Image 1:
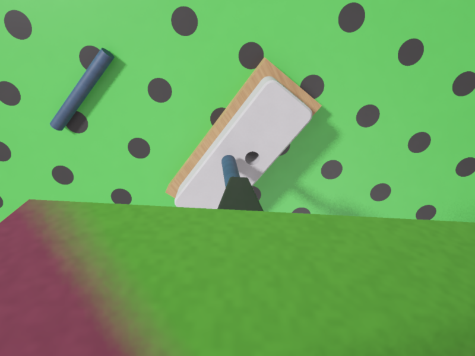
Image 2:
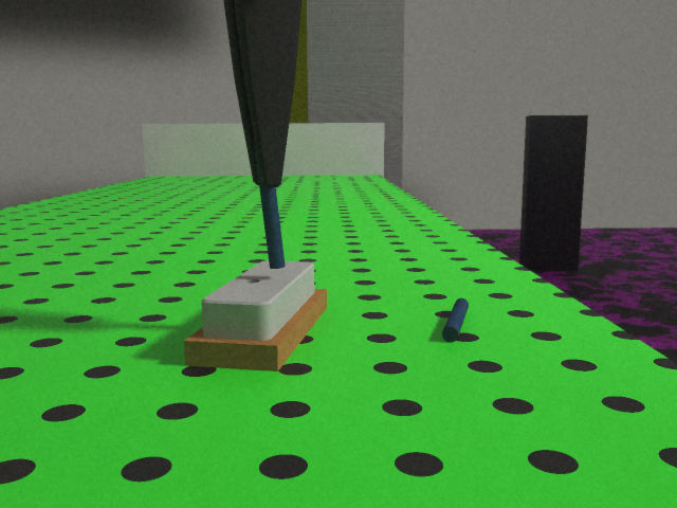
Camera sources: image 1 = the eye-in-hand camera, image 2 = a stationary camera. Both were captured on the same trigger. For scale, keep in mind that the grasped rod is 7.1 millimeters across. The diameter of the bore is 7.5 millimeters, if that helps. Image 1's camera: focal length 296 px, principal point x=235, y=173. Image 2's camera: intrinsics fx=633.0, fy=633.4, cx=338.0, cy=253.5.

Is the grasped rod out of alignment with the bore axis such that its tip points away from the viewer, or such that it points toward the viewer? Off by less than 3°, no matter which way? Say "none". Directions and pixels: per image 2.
none

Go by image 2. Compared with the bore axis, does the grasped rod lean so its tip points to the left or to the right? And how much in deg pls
Right, 6°

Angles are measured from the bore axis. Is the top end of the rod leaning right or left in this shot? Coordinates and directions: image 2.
Left.

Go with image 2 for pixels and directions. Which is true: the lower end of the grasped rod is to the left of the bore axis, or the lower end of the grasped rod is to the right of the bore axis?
Right

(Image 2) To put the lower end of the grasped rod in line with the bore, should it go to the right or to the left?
Left

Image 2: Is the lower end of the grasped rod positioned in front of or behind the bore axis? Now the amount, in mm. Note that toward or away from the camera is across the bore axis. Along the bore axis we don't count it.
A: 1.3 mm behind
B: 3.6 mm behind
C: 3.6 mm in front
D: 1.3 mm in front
B

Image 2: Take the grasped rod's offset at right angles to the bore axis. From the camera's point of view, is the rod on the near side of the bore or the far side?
The far side.
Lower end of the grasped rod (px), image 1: x=228, y=161
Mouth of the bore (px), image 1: x=252, y=158
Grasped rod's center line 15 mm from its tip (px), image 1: x=231, y=174
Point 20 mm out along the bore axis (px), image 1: x=255, y=175
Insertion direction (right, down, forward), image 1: [-0.01, -0.43, 0.90]
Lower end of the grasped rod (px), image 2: x=277, y=267
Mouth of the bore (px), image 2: x=251, y=281
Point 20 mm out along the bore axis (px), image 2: x=250, y=236
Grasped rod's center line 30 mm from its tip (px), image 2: x=269, y=201
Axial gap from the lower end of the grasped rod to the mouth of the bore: 5.3 mm
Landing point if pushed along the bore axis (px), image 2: x=277, y=278
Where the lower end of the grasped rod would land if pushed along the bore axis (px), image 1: x=228, y=157

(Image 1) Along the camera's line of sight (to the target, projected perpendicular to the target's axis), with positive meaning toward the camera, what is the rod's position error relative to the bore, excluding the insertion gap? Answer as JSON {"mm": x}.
{"mm": 1.3}
